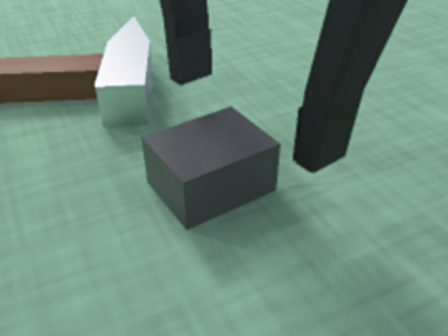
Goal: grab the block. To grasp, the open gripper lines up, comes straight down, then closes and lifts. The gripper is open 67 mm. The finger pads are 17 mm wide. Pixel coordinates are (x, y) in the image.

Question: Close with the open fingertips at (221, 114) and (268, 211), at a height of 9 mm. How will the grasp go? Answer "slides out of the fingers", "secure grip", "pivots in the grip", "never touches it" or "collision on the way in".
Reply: secure grip
